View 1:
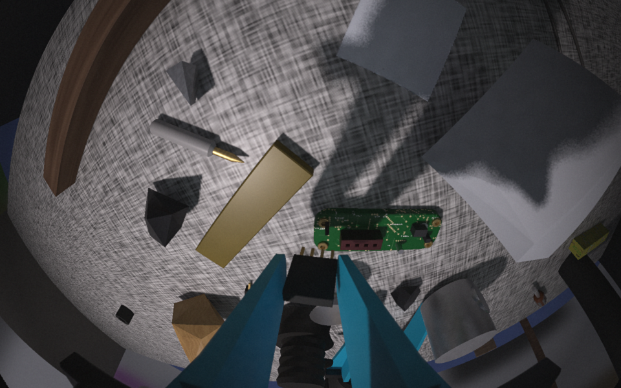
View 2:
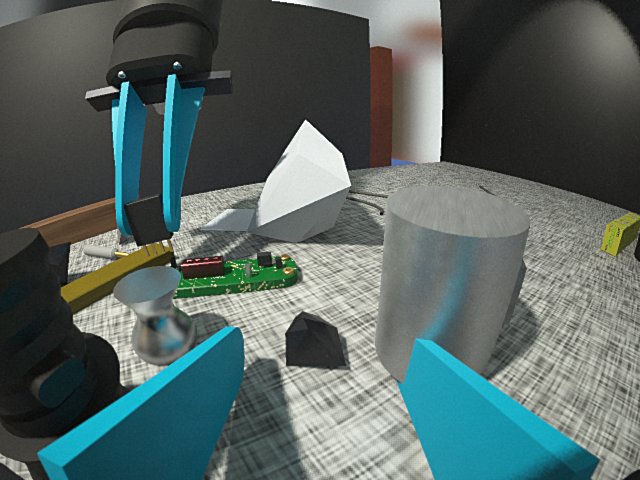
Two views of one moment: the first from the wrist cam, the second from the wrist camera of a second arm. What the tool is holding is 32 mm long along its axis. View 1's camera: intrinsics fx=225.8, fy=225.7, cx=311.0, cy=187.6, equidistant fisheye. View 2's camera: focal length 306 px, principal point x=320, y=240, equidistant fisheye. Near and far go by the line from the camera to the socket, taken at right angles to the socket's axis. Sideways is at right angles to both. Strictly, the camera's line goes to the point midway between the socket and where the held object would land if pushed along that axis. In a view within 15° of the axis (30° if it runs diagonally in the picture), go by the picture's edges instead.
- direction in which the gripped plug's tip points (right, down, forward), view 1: [0.16, -0.47, 0.87]

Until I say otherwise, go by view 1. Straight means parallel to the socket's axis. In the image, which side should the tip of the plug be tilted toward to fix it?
Left

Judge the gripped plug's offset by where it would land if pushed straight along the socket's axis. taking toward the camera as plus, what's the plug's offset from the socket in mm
+6 mm
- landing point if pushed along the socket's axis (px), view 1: x=318, y=242
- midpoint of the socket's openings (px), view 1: x=361, y=245
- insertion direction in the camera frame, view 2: [0.02, 0.92, 0.38]
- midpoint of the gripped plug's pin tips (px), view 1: x=317, y=249
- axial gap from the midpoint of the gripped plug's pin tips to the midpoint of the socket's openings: 5 mm
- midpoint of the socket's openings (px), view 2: x=201, y=260
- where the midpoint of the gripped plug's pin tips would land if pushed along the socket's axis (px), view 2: x=162, y=262
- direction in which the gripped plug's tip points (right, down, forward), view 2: [0.14, 0.90, 0.41]

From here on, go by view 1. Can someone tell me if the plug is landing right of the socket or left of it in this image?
It's landing left of it.

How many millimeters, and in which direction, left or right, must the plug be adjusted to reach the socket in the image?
23 mm, right
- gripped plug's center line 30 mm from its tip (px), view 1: x=308, y=297
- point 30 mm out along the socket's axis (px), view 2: x=192, y=207
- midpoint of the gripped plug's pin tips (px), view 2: x=160, y=253
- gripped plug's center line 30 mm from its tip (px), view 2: x=143, y=202

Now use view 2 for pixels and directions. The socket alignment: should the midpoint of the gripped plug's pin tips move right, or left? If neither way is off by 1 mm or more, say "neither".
right

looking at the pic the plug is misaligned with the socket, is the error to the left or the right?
to the left
